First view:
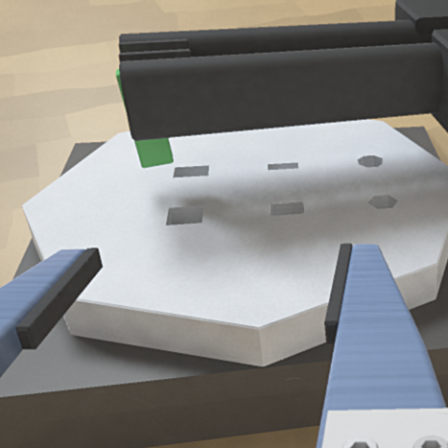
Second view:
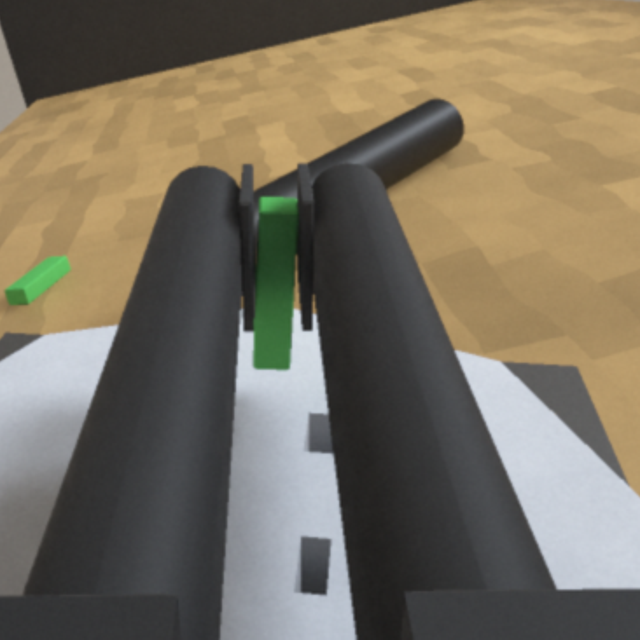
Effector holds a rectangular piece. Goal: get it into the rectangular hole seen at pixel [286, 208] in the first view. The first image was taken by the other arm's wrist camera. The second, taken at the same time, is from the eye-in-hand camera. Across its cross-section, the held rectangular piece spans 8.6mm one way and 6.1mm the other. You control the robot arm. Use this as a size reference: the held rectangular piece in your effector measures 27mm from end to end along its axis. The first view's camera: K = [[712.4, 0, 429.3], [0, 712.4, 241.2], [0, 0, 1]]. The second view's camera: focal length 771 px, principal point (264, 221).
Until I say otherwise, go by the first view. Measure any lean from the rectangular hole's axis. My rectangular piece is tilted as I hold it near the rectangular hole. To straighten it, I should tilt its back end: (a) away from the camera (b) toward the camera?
b

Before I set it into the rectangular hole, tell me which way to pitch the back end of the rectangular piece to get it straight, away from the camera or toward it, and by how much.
Toward the camera by 3°

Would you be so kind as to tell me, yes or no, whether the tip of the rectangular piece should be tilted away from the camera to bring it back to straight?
Yes

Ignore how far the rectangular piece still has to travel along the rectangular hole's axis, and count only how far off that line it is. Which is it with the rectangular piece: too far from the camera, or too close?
Too far from the camera, 18.8 mm.

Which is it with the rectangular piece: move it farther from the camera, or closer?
Move it closer to the camera, 18.8 mm.

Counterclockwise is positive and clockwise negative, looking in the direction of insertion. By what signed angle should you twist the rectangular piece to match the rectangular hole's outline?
-8°

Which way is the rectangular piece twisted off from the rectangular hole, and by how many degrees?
Counterclockwise, 8°

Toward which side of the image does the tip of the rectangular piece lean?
Right

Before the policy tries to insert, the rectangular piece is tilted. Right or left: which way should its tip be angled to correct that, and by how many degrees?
Left, 4 degrees

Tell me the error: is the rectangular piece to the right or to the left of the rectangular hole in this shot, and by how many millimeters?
To the left, 32.9 millimeters

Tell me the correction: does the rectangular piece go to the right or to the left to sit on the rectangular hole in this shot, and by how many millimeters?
To the right, 32.9 millimeters

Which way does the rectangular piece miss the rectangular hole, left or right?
left
